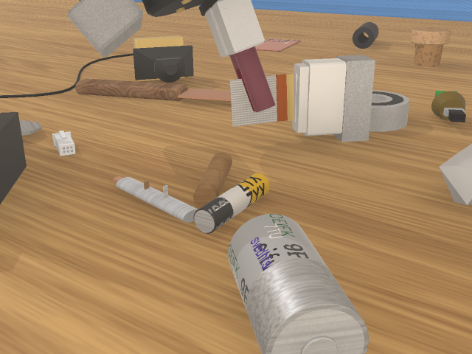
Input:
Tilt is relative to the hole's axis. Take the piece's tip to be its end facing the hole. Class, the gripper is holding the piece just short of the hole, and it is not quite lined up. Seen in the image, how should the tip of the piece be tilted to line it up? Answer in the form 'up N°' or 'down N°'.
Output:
down 3°

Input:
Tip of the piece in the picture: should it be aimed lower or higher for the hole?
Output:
lower

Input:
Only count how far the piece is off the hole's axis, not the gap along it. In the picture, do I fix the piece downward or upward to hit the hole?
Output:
Fix it downward in the picture.

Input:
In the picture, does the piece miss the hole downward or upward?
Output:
It misses upward in the picture.
